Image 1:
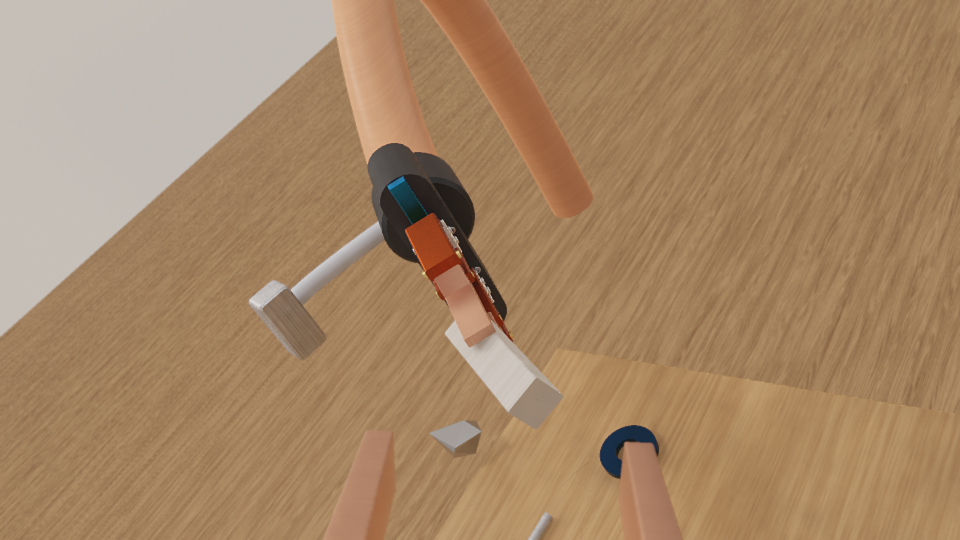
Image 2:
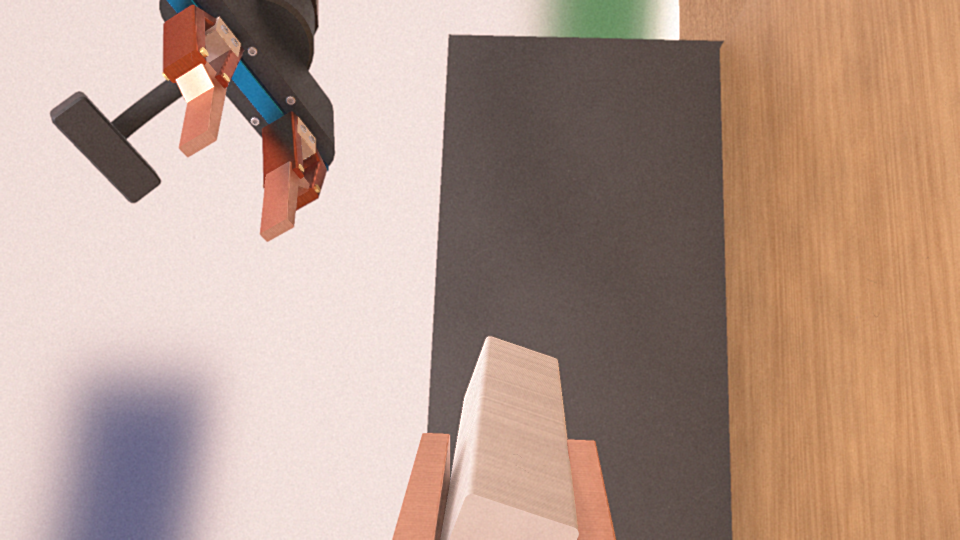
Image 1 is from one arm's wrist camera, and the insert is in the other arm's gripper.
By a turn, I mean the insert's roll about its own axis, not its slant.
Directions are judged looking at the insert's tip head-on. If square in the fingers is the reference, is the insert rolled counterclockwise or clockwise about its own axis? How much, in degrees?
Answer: counterclockwise, 17°
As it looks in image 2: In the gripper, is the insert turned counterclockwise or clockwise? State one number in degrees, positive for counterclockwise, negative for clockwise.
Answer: -17
